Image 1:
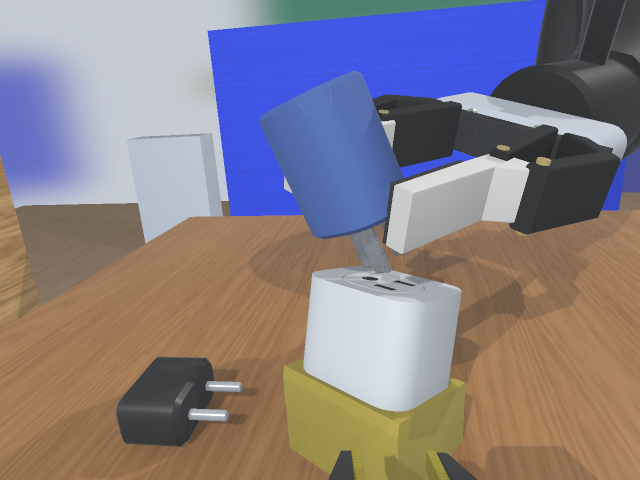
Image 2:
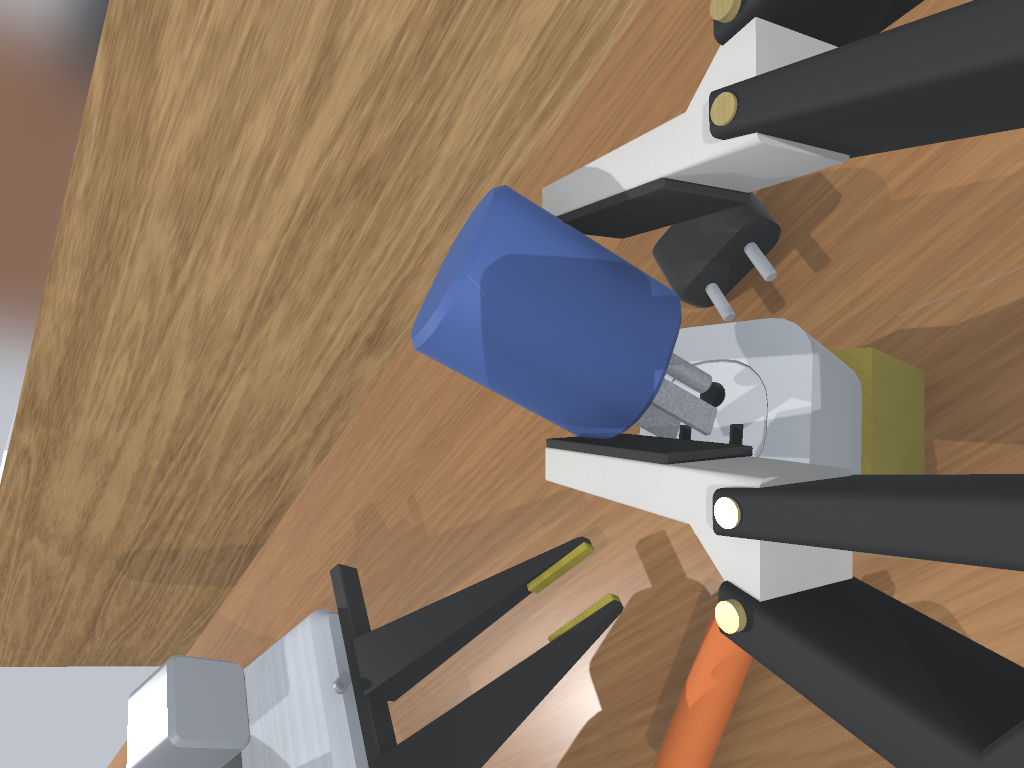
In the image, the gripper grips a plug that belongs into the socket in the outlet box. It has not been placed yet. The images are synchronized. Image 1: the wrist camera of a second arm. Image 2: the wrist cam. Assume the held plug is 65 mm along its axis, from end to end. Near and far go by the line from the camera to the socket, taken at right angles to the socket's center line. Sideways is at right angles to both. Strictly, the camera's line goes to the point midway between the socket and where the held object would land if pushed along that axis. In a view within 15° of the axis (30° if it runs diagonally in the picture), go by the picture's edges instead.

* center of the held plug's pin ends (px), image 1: (381, 264)
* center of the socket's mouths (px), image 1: (383, 281)
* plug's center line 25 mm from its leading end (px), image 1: (354, 202)
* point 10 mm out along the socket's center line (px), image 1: (386, 254)
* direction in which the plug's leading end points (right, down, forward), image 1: [0.41, 0.88, 0.24]
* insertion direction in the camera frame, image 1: [-0.10, 0.99, 0.14]
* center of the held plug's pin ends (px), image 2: (700, 407)
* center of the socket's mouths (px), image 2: (710, 419)
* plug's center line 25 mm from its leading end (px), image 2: (610, 355)
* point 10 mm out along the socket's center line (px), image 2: (690, 410)
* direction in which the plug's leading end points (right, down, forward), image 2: [0.85, 0.46, 0.27]
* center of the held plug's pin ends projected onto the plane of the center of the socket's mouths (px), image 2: (712, 413)
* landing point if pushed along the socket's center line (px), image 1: (379, 280)

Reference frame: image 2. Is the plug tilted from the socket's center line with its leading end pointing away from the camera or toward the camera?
toward

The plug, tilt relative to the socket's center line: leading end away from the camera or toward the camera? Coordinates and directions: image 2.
toward

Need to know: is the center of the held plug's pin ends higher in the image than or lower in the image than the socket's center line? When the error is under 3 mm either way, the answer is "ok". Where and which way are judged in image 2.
ok

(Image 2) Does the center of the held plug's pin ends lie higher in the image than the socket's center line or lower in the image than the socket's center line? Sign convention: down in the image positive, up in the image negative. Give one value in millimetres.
-1.5

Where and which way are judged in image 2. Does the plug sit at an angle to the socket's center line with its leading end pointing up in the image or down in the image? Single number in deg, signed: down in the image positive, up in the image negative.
5.4

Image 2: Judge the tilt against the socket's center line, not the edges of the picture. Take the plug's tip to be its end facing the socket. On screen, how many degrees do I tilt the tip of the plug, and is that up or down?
5.4°, up

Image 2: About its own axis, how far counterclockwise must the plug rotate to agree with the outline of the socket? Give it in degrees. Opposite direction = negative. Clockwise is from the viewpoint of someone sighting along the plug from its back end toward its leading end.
0.0

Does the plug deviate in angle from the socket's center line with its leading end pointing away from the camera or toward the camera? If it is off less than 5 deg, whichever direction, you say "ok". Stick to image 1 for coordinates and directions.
away

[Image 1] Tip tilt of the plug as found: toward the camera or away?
As found, the tip is tilted 13.0° away from the camera.
